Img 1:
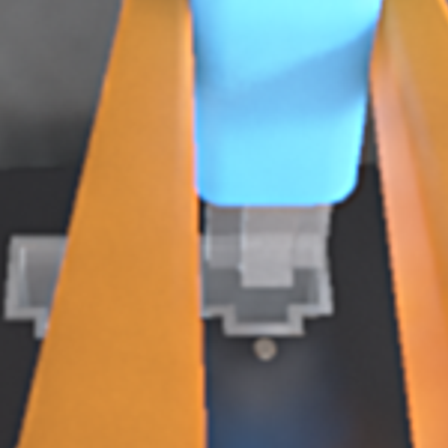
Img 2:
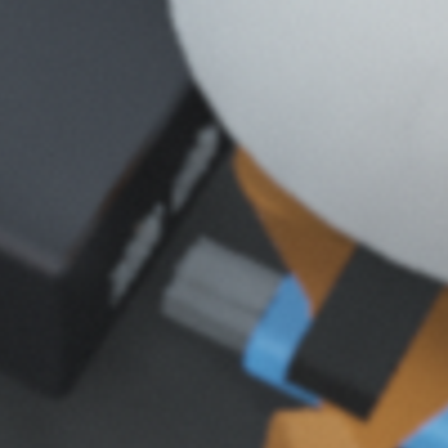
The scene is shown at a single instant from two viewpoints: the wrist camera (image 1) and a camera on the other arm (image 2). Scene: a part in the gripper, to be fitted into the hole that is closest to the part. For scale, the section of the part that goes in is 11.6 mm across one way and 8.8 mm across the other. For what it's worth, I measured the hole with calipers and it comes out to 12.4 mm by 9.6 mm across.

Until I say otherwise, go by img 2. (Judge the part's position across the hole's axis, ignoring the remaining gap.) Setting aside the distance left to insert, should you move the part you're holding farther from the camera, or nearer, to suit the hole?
Farther
